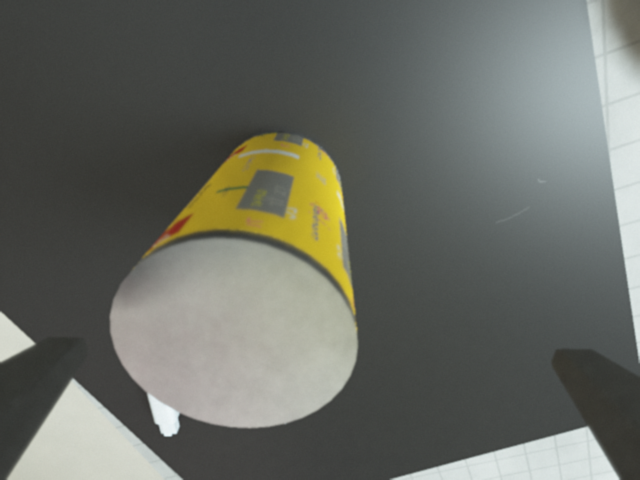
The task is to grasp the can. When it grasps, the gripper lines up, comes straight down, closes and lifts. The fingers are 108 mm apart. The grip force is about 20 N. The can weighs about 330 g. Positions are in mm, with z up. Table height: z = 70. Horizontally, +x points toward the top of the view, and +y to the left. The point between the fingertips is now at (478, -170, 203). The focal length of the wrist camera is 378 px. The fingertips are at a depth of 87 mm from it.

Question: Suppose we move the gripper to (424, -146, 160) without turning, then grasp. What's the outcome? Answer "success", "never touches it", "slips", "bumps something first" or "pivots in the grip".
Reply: never touches it

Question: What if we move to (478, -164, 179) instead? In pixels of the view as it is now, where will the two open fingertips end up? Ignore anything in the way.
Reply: (113, 285) and (488, 294)

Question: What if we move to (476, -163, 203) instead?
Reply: (61, 349) and (524, 360)

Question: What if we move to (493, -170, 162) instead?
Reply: (146, 213) and (496, 220)

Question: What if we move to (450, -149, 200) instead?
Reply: (46, 411) and (441, 420)

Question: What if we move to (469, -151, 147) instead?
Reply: (125, 256) and (415, 262)

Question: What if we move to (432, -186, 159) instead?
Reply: (224, 353) and (501, 360)
